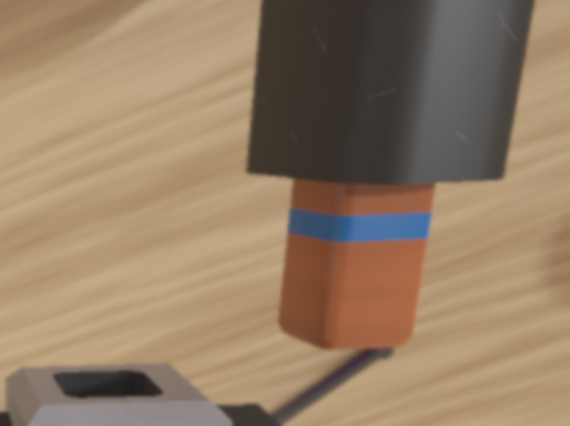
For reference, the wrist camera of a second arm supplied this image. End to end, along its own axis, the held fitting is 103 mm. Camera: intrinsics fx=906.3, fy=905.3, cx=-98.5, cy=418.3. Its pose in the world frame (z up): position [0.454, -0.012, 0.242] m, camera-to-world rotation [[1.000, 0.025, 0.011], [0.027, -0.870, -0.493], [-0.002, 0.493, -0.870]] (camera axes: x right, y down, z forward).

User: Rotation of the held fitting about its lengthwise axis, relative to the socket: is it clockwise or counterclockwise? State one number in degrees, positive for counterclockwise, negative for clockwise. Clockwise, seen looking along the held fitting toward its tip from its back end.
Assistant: 7

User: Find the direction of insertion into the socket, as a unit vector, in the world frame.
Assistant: [0.05, -0.98, 0.20]

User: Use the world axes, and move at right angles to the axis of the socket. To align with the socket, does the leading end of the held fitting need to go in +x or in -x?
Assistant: -x

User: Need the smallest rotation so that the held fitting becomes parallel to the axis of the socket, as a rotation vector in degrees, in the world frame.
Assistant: [0, 0, 0]

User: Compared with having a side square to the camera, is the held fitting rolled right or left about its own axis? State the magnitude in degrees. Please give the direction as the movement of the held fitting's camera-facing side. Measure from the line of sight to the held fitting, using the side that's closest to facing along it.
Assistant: 33 degrees right

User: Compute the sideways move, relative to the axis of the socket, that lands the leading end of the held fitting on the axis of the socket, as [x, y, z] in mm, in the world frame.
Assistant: [-24.1, -1.5, -0.9]

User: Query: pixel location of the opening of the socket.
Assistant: (106, 383)

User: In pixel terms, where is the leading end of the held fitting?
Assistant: (341, 338)

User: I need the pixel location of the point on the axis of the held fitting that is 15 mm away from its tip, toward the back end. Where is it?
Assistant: (360, 191)

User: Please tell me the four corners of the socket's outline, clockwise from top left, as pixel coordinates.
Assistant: (49, 372), (141, 369), (168, 396), (66, 399)

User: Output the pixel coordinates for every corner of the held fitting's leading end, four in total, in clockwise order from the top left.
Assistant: (277, 331), (356, 326), (410, 345), (325, 350)

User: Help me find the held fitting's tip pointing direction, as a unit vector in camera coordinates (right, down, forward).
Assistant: [0.03, 0.95, 0.31]

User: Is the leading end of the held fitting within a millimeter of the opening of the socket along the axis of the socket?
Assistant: No

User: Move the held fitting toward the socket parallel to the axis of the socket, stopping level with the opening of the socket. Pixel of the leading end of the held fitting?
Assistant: (335, 380)

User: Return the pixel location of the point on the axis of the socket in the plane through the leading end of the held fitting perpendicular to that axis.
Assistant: (107, 341)

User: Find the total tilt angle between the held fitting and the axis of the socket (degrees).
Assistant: 0
